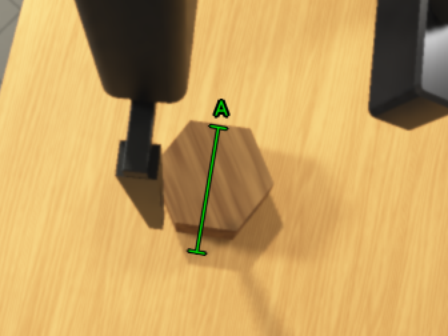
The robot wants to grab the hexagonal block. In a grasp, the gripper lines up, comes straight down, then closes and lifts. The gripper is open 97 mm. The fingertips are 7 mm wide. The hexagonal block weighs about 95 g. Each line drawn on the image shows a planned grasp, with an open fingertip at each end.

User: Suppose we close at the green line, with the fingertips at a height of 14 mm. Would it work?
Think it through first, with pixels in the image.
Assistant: Open fingertips: (196, 252) and (218, 127)
Way in: clear.
The fingers overlap it by 17 mm from their tips.
Width at the pads: 75 mm
Once gripped, the pads press on it head-on.
Weight: about 95 g
Center of mass: (212, 181), 2 mm horizontally from the middle of where it's gripped
The pads can hold that.
Answer: Yes.
